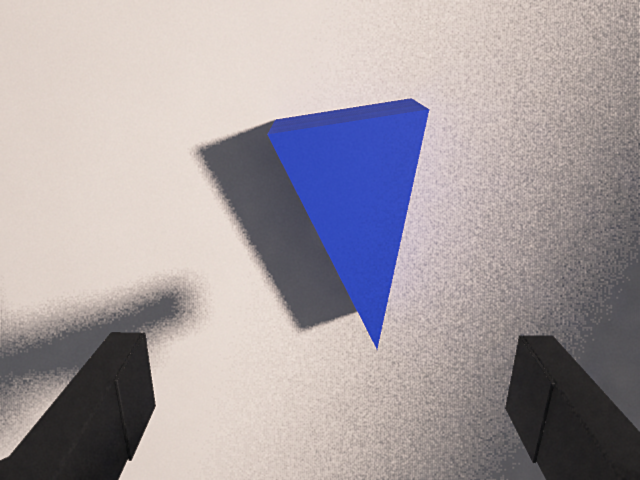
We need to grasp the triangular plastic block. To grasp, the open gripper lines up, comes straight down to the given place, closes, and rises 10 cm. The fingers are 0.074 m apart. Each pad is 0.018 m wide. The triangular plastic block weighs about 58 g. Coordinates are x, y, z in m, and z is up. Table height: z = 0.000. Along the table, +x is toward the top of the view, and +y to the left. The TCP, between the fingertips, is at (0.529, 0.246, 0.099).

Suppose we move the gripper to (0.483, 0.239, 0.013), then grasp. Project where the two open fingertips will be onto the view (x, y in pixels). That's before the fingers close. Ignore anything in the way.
(250, 332) and (433, 333)

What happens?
It's held firmly, and lifts cleanly.
